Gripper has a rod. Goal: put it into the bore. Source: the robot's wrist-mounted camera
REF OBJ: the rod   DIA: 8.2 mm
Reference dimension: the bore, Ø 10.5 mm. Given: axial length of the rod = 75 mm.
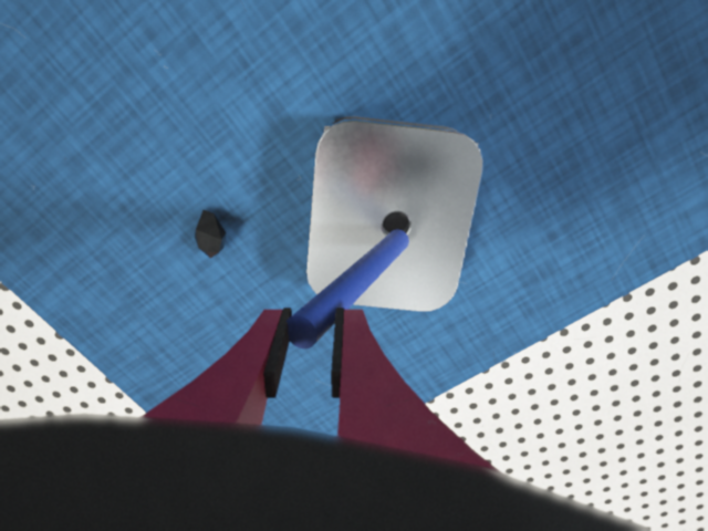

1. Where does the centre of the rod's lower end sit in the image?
x=398, y=240

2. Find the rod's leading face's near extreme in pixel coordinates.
x=395, y=229

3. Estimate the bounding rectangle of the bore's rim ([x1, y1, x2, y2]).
[382, 212, 410, 238]

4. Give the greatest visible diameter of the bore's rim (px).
28 px

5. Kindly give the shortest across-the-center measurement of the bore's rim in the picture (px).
26 px

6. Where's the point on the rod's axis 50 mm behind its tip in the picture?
x=344, y=290

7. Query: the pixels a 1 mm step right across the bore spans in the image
2.7

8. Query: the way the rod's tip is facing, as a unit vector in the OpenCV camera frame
[0.37, -0.32, 0.87]

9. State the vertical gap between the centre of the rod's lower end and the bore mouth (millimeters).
6.4 mm

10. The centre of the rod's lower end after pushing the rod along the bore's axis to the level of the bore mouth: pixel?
x=396, y=234

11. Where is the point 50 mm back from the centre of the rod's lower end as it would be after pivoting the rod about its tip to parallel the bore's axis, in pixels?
x=415, y=304

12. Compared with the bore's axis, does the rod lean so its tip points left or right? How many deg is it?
right, 20°

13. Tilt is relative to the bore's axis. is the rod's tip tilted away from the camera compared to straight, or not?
yes

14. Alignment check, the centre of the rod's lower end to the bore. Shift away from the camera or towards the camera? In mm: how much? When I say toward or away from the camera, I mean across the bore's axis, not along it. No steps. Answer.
towards, 3.6 mm

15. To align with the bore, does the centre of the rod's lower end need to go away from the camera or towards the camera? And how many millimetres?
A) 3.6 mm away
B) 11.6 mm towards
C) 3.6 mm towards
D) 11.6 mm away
C
